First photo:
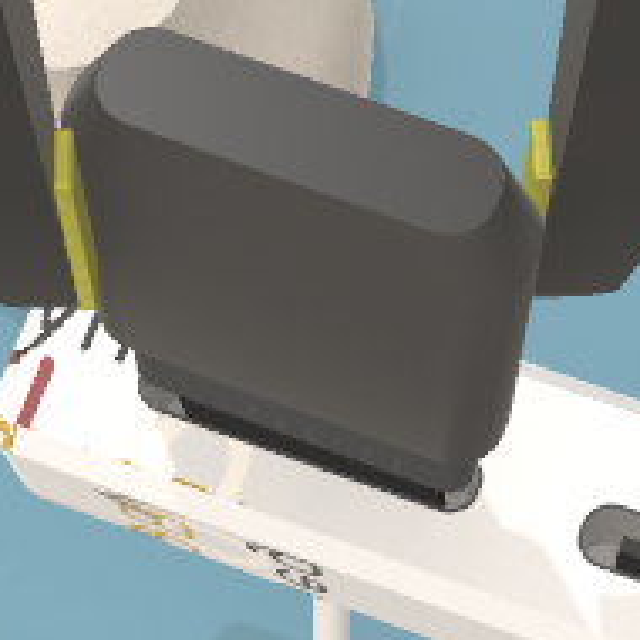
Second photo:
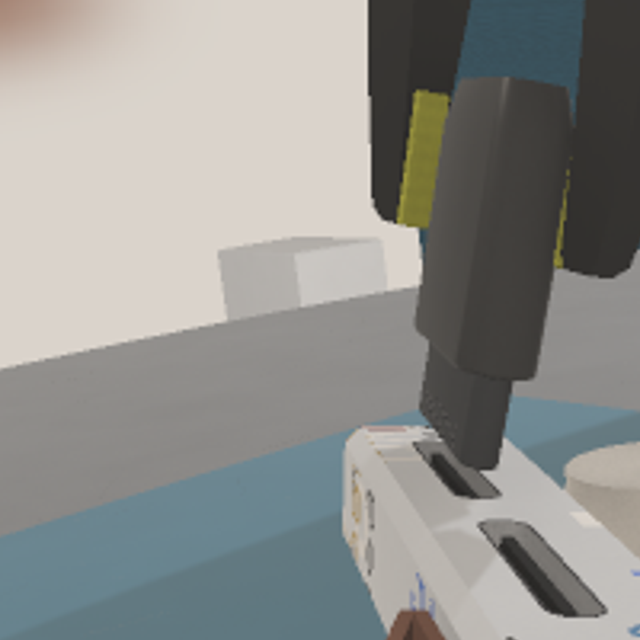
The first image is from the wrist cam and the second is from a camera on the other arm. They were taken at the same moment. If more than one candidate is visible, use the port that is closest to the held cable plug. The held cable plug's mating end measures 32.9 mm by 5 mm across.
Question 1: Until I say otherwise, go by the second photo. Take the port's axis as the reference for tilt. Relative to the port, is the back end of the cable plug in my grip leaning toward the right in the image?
Yes
